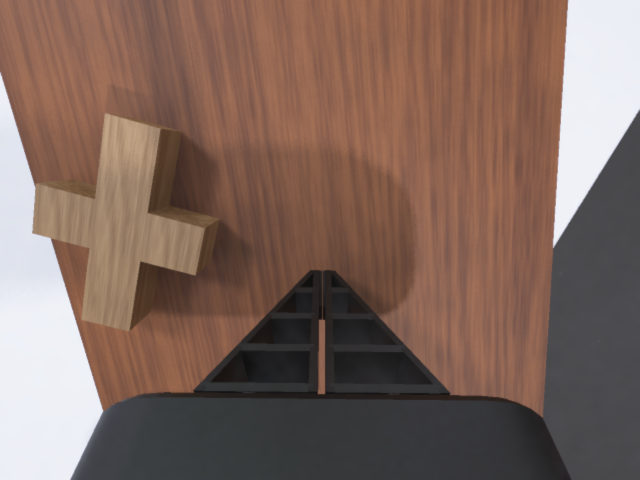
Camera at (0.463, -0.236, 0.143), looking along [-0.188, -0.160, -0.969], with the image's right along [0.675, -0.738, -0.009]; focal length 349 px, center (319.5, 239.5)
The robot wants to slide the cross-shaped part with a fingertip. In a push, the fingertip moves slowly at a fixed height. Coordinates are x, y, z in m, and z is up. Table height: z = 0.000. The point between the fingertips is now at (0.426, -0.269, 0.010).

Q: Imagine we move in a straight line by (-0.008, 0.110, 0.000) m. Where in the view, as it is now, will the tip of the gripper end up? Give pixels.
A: (80, 97)

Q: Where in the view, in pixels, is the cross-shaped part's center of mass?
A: (131, 225)

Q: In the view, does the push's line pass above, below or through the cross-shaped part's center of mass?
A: Above it

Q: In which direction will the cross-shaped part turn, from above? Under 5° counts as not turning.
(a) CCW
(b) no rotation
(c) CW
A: a

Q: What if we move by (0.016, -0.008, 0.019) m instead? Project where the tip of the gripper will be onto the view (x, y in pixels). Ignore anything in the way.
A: (370, 279)

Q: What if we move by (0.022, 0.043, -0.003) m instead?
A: (278, 162)

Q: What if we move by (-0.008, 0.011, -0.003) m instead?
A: (289, 272)
